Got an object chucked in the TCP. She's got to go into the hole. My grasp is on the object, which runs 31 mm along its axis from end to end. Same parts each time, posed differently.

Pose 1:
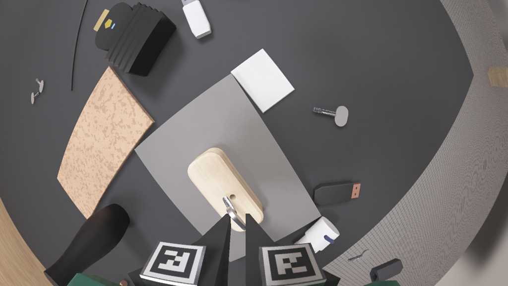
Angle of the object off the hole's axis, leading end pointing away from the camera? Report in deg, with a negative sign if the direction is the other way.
+6
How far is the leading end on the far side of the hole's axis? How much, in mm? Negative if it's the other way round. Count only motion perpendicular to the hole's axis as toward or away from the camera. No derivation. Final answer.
+1.2
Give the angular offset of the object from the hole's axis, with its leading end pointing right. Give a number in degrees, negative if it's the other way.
-20
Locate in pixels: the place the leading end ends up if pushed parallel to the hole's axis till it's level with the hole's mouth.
[225, 197]
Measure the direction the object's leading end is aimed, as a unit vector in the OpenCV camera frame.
[-0.38, -0.18, 0.91]

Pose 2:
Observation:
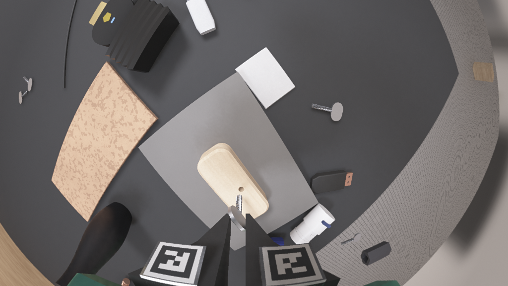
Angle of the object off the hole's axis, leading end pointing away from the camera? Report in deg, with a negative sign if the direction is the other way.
+4
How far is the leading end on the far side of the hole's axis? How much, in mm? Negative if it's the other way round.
-0.2
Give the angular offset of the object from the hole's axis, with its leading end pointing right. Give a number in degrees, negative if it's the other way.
+4
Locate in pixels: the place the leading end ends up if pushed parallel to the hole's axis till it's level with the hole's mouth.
[238, 189]
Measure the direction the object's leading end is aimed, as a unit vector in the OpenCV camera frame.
[-0.04, -0.22, 0.97]

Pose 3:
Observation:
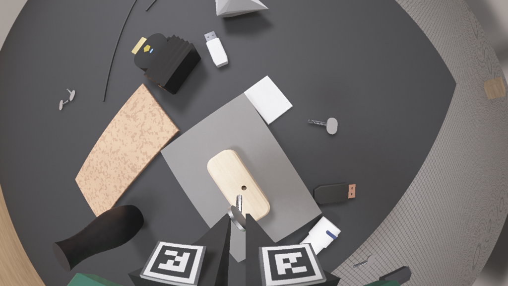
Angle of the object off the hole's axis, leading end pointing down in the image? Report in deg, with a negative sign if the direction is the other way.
-14
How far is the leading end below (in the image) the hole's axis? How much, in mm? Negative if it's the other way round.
+0.7
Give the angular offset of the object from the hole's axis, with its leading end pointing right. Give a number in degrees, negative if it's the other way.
-3
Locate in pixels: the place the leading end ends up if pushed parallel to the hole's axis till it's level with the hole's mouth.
[242, 188]
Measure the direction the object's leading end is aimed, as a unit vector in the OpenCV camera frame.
[-0.04, -0.22, 0.97]

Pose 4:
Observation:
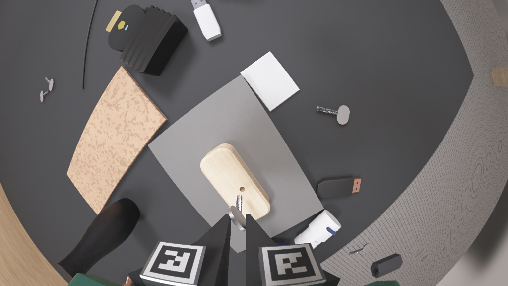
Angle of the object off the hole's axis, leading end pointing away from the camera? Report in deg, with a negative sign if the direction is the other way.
+1
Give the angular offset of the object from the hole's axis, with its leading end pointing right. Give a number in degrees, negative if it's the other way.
-2
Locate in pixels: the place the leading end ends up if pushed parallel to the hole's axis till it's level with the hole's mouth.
[240, 189]
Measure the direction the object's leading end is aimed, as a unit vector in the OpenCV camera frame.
[-0.04, -0.22, 0.97]
